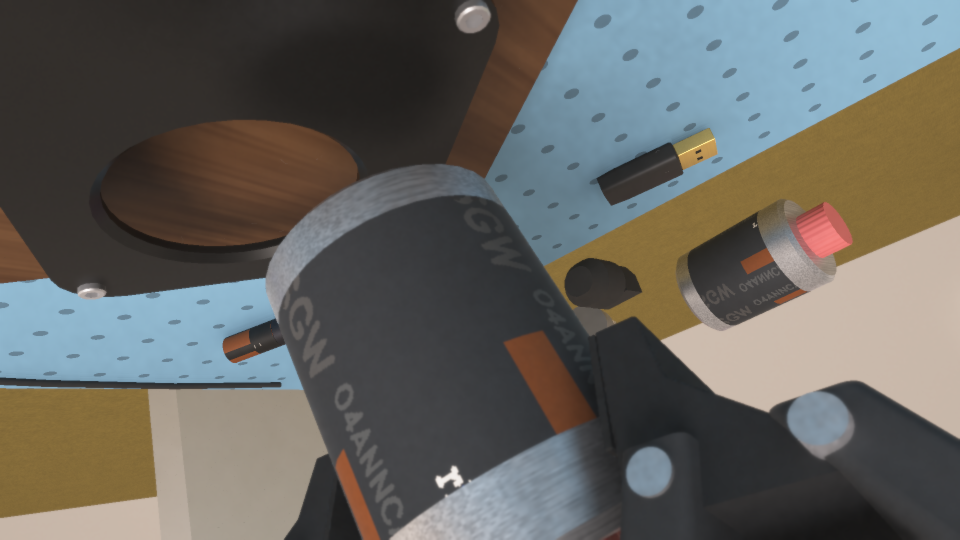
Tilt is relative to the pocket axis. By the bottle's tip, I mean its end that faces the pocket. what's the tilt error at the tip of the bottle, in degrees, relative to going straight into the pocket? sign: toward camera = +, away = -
-9°

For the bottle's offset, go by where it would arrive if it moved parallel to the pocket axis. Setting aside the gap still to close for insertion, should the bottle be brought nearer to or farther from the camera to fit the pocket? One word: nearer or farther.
farther

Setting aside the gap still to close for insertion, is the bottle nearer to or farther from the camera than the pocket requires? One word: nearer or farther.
nearer

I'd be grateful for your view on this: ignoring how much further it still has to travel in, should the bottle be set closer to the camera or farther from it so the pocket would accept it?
farther

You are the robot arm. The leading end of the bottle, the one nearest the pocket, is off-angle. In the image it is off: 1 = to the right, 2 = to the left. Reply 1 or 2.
2

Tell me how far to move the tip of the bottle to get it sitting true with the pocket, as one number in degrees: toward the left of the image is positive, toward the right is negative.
-10°

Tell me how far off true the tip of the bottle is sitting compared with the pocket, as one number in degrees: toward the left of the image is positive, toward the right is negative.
10°

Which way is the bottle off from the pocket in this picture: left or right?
right

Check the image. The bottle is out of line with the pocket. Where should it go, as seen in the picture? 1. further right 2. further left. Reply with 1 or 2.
2
